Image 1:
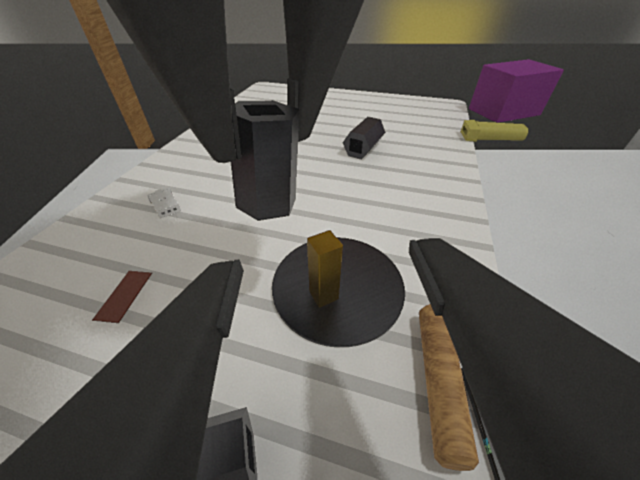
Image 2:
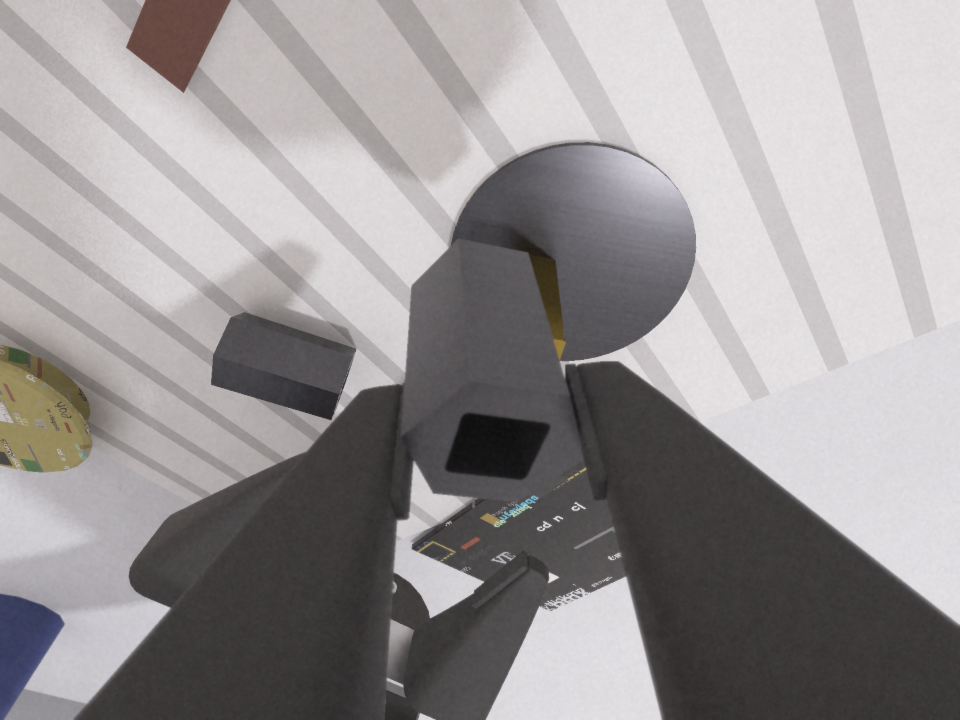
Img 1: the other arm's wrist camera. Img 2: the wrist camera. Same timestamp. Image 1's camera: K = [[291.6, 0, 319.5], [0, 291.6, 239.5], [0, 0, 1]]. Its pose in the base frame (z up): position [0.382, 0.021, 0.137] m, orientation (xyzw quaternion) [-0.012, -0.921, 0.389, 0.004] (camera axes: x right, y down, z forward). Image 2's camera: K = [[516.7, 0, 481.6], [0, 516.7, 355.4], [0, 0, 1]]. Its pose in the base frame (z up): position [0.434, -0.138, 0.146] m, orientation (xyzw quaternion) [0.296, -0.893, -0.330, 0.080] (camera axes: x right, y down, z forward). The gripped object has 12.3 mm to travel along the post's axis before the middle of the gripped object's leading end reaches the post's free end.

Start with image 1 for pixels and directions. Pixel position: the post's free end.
[324, 241]

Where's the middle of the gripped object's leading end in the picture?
[266, 204]

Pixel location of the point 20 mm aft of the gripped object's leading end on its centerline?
[265, 163]

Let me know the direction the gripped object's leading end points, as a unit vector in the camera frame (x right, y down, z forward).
[-0.09, 0.77, 0.63]

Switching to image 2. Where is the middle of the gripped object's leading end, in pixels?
[478, 296]

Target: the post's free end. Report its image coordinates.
[535, 356]

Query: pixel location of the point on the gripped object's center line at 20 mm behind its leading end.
[485, 357]

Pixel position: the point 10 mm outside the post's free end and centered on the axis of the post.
[536, 382]

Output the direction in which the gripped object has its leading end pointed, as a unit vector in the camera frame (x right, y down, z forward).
[-0.07, -0.63, 0.77]

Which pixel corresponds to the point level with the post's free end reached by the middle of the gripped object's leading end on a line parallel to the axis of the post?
[481, 266]

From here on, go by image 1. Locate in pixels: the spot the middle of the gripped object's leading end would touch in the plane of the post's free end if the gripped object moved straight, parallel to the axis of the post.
[269, 224]

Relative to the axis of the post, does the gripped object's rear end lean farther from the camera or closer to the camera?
farther

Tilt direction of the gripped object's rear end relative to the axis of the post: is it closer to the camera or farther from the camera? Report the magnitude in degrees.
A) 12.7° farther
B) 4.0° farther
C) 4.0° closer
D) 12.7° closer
B

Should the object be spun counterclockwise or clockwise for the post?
Counterclockwise

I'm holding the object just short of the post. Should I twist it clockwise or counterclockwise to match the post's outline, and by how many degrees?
Counterclockwise, 4.9 degrees.

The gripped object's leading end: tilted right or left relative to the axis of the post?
left

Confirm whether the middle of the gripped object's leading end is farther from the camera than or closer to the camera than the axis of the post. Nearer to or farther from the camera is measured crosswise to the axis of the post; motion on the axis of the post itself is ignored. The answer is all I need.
farther

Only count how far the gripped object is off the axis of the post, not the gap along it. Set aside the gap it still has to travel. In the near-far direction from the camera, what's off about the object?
It's too far from the camera.
